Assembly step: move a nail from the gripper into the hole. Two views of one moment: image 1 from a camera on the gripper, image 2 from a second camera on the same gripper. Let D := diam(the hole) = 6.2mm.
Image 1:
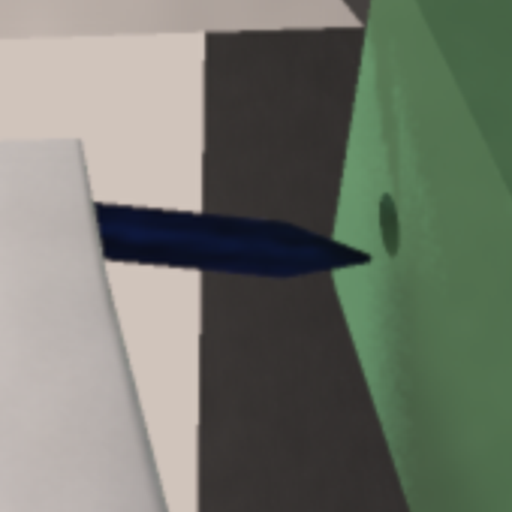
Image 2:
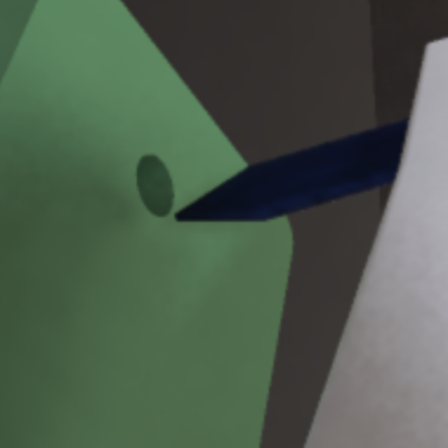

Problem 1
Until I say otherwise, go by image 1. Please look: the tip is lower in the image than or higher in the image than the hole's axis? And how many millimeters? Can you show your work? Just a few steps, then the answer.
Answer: Tip at (370, 258), hole at (389, 224)
Gap along the axis ≈ 3.1 mm
Pushed straight in, it lands at (403, 257)
Its miss has a component of 33.3 px toward the bottom of the picture
Scale that way ≈ 10.8 px/mm
Offset = 33.3 / 10.8 = 3.1 mm
Final answer: lower, 3.1 mm
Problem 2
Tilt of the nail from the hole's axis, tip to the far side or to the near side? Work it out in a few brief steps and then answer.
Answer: If it were straight, the nail would be seen about 74° from end-on
It's seen about 76° from end-on
Its tail end leans 76 - 74 = 2° to the far side, so its tip points to the near side
Final answer: near side
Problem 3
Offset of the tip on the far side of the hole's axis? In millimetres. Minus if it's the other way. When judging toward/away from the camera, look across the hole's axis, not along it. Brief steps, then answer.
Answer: Image 1: tip at (370, 258), hole at (389, 224)
Image 2: tip at (176, 217), hole at (155, 185)
Let g be the gap along the axis, d the offset away from image 1's camera, and s the offset downward in image 1
s ≈ 3.1 mm
In image 1 it looks 2.0 mm out along the axis: 0.96 g + 0.28 d = 2.0
In image 2 it looks 3.4 mm across the axis (down is positive): -1.0 d - 0.03 s = 3.4
Solving: g = 3.1 mm, d = -3.5 mm
Final answer: -3.5
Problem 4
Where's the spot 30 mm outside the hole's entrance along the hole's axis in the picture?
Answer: (81, 236)
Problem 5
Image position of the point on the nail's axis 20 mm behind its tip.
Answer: (158, 237)
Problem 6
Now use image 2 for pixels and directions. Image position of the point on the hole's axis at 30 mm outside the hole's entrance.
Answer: (445, 105)
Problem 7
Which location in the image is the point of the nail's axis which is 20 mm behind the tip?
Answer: (380, 156)
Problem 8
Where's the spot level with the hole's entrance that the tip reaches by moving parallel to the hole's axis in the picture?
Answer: (147, 225)
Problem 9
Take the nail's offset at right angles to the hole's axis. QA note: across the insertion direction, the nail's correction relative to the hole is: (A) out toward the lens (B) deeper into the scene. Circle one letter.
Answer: B
